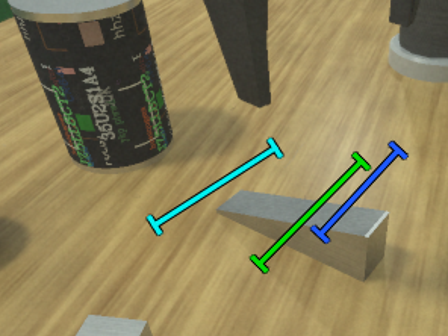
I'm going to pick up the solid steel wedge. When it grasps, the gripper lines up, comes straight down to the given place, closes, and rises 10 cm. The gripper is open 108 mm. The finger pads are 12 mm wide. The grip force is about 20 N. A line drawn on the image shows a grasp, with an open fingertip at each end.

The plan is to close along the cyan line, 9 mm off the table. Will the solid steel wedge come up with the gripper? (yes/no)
no
